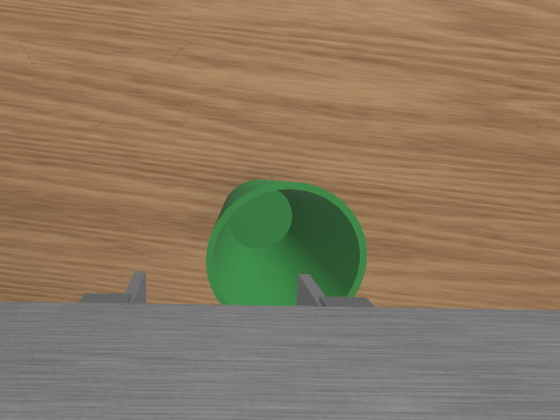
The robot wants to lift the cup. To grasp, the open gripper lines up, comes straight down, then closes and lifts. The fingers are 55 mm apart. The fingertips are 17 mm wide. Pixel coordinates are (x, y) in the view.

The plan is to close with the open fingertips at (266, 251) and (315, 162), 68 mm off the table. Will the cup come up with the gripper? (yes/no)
yes
